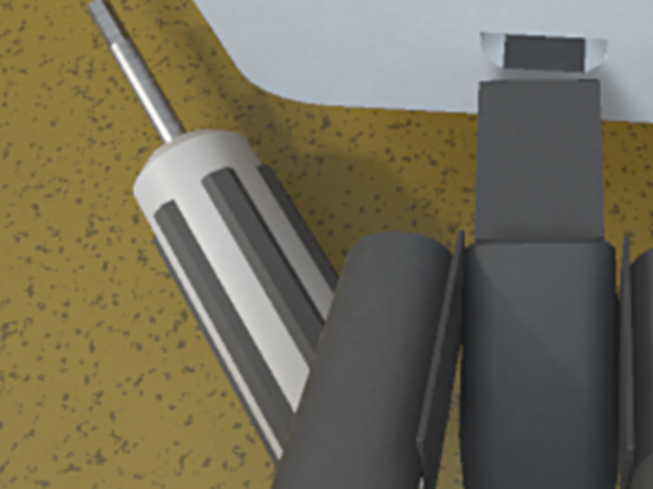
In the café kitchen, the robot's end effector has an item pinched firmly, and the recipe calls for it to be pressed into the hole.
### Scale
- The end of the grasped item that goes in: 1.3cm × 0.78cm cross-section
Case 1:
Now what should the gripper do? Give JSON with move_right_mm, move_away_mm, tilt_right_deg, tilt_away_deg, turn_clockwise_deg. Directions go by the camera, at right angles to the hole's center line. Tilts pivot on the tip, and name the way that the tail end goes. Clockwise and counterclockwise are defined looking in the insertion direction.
{"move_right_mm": 0.1, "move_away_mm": -3.6, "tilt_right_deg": -4, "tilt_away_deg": -5, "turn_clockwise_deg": 2}
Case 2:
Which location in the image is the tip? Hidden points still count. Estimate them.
(540, 91)
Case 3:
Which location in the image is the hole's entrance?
(544, 53)
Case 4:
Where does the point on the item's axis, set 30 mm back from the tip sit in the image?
(540, 376)
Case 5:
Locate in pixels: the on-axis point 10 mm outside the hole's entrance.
(538, 138)
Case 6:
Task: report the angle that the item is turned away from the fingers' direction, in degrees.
33.5°
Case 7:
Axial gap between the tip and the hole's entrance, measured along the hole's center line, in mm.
2.9 mm
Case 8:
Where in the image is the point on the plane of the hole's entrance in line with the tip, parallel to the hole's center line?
(542, 68)
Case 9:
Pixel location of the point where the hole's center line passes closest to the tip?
(542, 77)
